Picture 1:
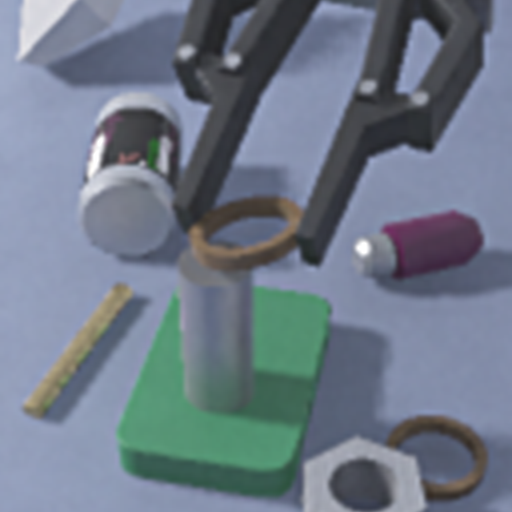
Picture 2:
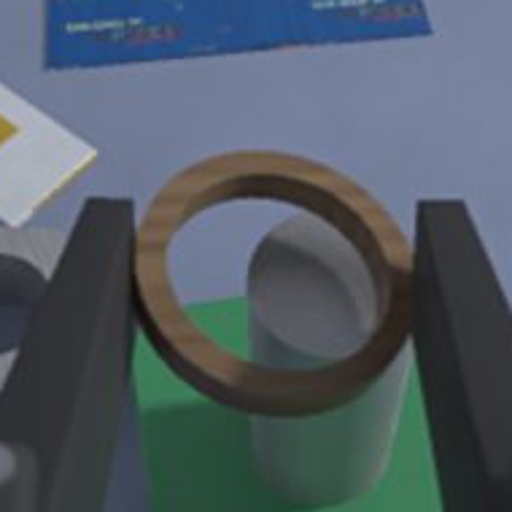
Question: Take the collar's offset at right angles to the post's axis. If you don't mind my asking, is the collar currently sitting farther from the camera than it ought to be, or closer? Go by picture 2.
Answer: closer

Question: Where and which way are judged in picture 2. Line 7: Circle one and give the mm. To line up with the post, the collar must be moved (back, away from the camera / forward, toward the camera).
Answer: Back, away from the camera, 5.9 mm

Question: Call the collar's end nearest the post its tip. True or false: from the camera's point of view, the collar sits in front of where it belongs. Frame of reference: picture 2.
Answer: True

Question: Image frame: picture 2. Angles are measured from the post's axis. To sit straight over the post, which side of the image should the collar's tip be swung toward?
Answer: Right

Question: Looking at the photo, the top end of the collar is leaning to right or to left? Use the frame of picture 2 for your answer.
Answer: right

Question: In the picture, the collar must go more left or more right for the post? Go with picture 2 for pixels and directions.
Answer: More right

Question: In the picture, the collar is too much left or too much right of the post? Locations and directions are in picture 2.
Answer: Too much left

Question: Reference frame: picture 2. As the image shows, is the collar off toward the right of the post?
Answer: No
